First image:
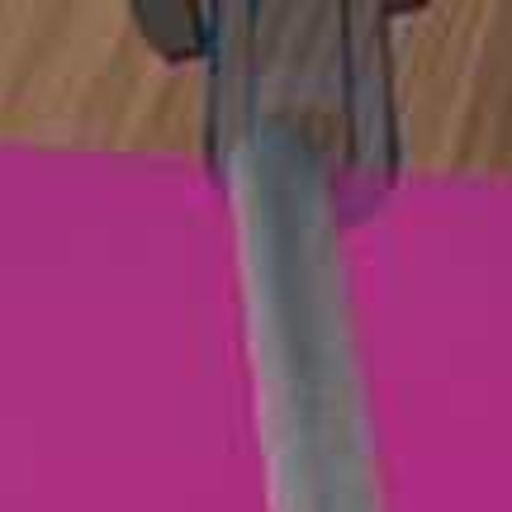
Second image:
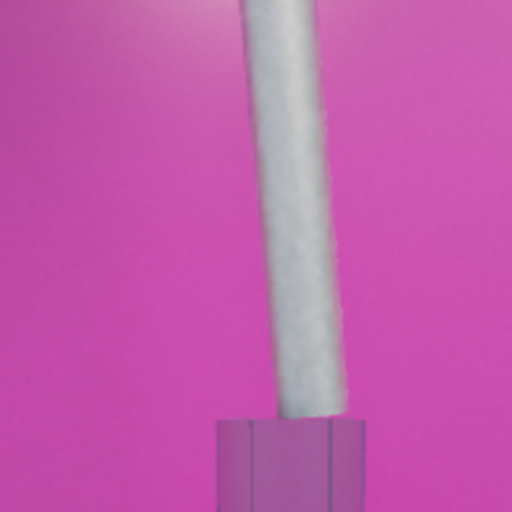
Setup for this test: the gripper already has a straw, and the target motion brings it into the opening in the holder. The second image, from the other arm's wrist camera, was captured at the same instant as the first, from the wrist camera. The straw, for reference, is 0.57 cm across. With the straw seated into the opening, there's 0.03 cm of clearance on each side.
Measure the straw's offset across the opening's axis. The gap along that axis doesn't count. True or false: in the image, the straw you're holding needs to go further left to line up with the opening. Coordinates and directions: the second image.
True
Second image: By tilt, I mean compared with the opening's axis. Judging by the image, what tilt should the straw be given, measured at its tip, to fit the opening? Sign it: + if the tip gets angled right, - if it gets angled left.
-5°
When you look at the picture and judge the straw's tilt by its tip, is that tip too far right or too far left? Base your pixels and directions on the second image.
The tip is too far right.
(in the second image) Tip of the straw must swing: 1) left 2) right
1
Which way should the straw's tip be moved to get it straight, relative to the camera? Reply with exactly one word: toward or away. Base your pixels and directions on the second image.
toward
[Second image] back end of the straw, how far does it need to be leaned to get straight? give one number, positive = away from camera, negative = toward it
+4°
